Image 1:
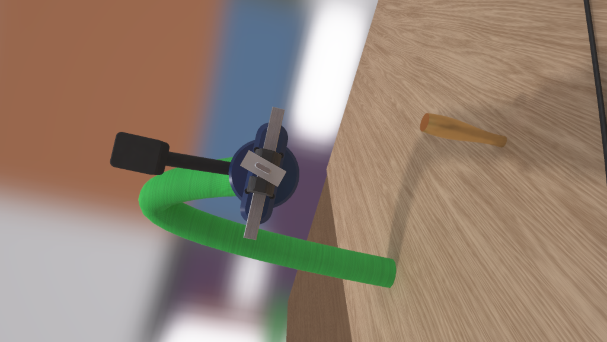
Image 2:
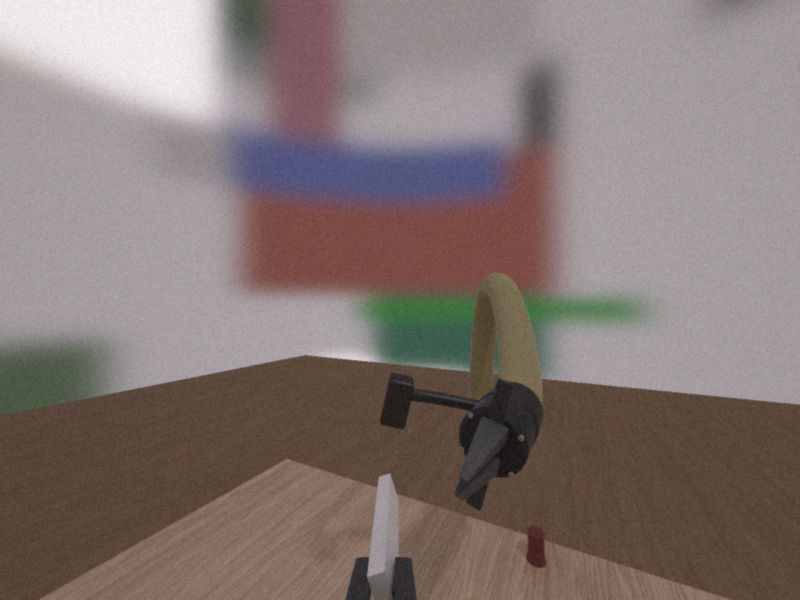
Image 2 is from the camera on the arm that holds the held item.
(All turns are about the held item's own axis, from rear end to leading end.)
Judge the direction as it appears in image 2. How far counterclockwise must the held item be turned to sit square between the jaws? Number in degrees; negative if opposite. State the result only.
-17
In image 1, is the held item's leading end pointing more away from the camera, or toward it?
toward
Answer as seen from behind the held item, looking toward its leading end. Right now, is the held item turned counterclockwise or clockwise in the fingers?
counterclockwise
